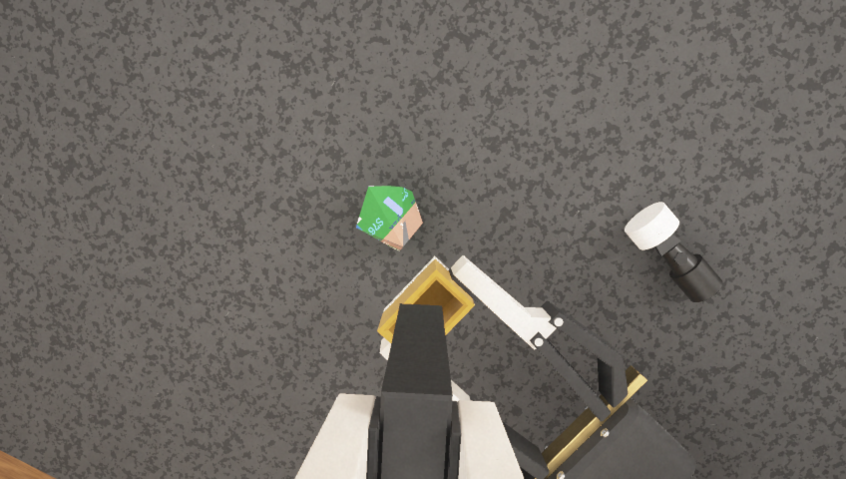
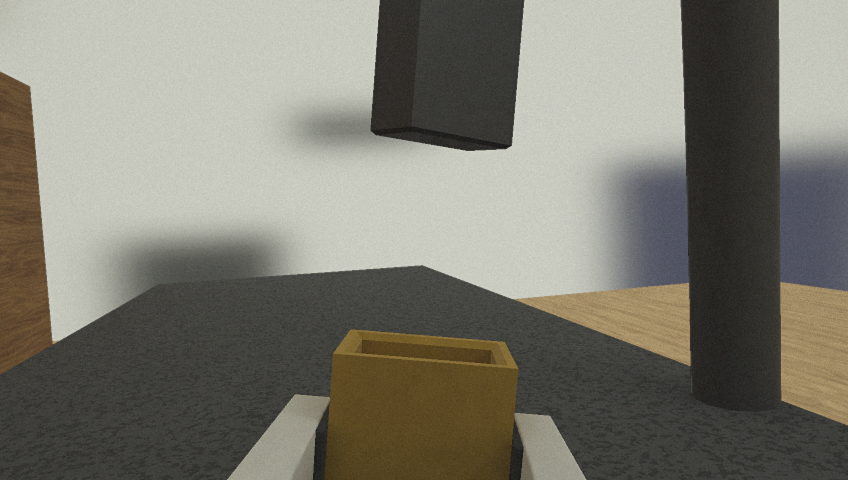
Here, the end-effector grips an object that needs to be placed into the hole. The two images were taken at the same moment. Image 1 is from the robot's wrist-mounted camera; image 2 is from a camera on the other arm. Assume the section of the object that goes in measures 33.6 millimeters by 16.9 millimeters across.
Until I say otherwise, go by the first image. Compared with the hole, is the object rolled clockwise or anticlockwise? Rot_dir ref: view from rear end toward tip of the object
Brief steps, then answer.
Across its tip, its midline runs from (400, 343) to (437, 345)
Matched to the hole, that would run from (405, 332) to (432, 356)
So it's rolled about 40° anticlockwise
Final answer: anticlockwise
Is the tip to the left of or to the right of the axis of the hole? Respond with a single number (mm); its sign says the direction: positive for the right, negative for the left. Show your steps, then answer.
Tip at (418, 344), hole at (425, 318)
Gap along the axis ≈ 52.6 mm
Pushed straight in, it lands at (420, 313)
Its miss has a component of 5.5 px to the left
Scale that way ≈ 2.0 px/mm
Offset = 5.5 / 2.0 = 2.8 mm
Final answer: -2.8
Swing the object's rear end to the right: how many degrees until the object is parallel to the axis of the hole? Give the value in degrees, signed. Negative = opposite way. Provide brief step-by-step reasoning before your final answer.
Tip at (418, 344)
50 mm back along its center line: (416, 392)
If it were straight, that would be at (416, 392)
The difference has a component of 0.0 px to the right
At about 3.16 px/mm, that's 0.0 / 3.16 = 0.0 mm
Its rear end leans asin(0.0 / 50) = 0° that way
Final answer: 0
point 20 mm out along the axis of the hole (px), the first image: (425, 329)
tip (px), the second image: (442, 142)
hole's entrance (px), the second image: (426, 347)
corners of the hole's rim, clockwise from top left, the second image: (362, 333), (492, 344), (499, 362), (352, 350)
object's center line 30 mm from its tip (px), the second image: (452, 23)
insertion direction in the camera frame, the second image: [-0.08, 1.00, 0.06]
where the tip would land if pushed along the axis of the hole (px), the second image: (427, 343)
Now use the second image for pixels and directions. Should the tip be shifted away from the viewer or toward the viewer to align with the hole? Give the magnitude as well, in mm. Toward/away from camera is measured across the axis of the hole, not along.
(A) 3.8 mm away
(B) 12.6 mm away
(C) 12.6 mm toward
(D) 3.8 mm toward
D
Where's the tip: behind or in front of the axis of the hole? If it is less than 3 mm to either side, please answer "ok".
behind
